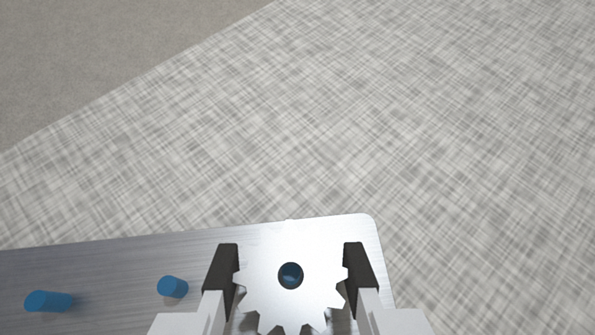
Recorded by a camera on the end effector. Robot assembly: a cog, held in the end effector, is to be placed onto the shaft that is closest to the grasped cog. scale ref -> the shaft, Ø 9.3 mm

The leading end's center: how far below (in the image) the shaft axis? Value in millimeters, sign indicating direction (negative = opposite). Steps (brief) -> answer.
Leading end at (290, 278), shaft at (291, 270)
Gap along the axis ≈ 7.2 mm
Pushed straight on, it lands at (291, 280)
Its miss has a component of 9.4 px toward the bottom of the picture
Scale that way ≈ 2.18 px/mm
Offset = 9.4 / 2.18 = 4.3 mm
Answer: 4.3

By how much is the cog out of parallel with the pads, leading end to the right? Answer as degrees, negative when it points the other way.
0

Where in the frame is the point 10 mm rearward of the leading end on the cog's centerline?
(290, 275)

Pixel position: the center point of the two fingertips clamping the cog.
(290, 257)

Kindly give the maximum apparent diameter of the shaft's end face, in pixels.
20 px

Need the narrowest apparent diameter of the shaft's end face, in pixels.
19 px

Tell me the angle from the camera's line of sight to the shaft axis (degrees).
8°

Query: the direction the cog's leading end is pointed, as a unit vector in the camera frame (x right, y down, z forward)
[-0.01, 0.47, 0.88]

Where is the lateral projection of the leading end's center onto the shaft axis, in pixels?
(291, 268)

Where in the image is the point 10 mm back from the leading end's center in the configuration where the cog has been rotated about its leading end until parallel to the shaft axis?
(290, 275)
